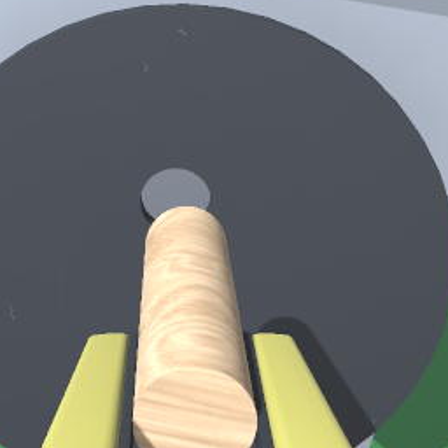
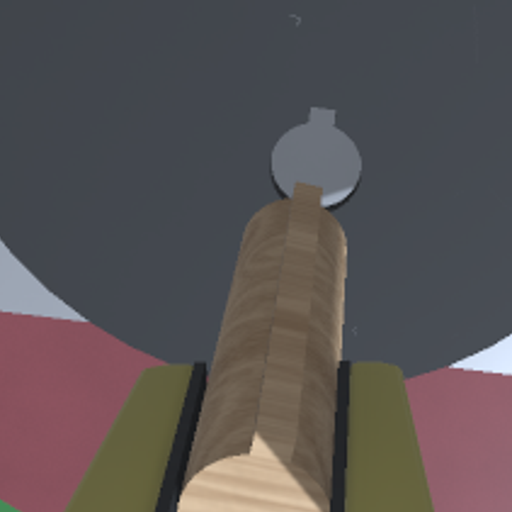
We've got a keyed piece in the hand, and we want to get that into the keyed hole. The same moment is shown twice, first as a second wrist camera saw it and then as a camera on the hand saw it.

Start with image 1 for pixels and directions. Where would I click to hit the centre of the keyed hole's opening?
[175, 202]
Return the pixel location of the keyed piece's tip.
[186, 245]
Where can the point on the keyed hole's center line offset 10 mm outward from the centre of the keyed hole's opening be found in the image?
[175, 222]
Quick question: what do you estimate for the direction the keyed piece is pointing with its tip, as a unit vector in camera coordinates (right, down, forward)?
[0.00, -0.44, 0.90]
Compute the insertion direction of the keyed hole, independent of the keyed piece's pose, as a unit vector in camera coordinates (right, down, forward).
[0.02, -0.54, 0.84]
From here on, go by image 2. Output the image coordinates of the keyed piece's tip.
[294, 247]
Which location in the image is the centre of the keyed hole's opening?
[315, 168]
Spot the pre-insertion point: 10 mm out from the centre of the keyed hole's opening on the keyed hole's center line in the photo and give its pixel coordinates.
[313, 184]
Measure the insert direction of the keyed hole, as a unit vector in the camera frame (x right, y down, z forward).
[-0.04, -0.35, 0.93]
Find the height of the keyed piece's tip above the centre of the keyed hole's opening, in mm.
29.0 mm
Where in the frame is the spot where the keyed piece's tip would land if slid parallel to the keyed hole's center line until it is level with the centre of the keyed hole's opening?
[302, 195]
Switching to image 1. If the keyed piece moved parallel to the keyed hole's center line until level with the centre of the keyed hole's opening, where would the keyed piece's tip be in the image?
[186, 182]
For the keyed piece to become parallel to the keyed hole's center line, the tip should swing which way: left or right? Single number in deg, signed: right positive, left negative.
1
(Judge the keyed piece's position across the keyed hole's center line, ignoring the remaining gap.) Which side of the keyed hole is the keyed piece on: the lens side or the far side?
the lens side
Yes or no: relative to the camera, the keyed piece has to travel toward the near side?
No
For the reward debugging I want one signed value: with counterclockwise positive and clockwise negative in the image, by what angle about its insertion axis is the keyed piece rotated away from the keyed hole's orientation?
-6°
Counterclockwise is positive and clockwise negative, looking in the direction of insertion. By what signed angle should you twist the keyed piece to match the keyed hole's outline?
+6°
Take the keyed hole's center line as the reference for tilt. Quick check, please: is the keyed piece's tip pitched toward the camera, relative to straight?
No
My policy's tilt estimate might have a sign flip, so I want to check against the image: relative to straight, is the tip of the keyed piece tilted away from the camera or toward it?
The tip is tilted away from the camera.
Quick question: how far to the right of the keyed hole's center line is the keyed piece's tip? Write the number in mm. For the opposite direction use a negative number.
2.1
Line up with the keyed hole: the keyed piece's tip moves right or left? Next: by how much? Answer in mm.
Left, 2.1 mm
